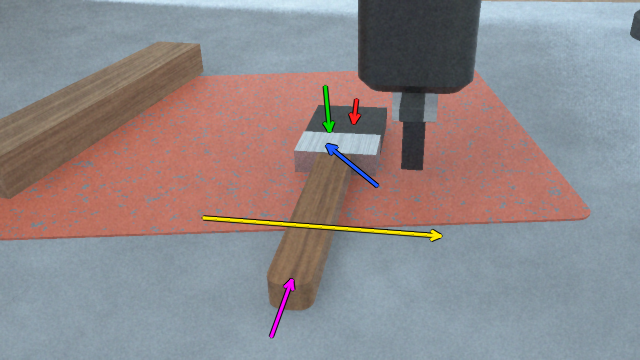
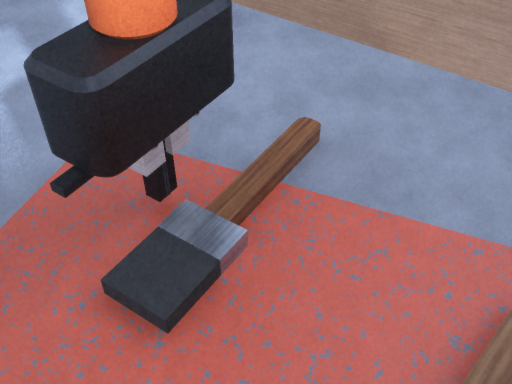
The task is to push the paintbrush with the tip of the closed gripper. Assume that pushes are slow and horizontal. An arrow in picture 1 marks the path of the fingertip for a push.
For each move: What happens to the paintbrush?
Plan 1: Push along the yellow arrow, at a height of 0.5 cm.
It slides, and turns counterclockwise by about 40° (seen from above).
